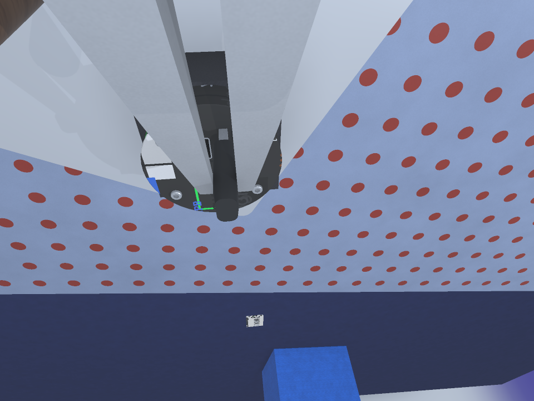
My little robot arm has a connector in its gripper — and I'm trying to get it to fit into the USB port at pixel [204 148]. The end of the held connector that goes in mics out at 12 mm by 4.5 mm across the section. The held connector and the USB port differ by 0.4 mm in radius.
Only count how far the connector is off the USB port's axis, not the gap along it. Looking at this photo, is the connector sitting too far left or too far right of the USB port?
It's sitting too far right.

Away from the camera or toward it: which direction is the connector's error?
Toward the camera.
